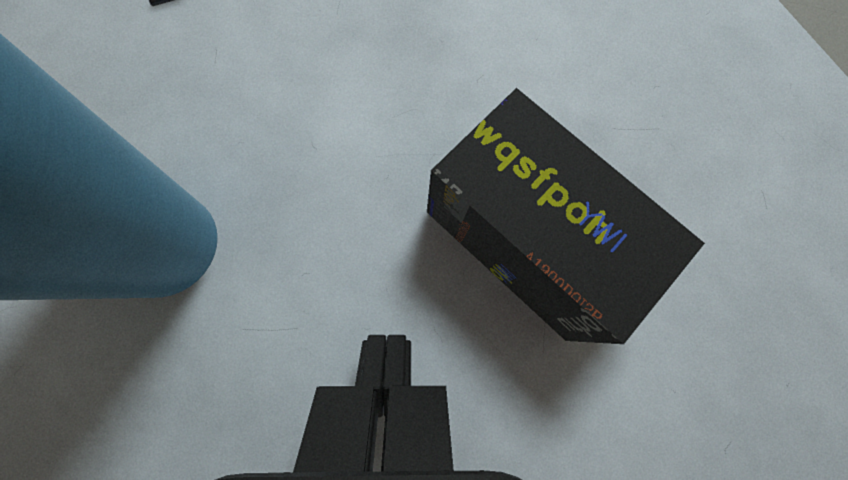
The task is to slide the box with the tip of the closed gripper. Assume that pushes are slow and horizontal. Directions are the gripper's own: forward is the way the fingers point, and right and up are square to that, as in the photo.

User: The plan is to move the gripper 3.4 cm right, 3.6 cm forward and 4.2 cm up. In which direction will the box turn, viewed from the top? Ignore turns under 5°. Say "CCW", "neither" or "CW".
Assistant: CW

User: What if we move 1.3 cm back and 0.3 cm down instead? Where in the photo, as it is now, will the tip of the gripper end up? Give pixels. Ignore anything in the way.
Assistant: [385, 381]

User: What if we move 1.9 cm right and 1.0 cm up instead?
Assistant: [439, 326]

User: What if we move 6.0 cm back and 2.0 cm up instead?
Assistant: [367, 478]
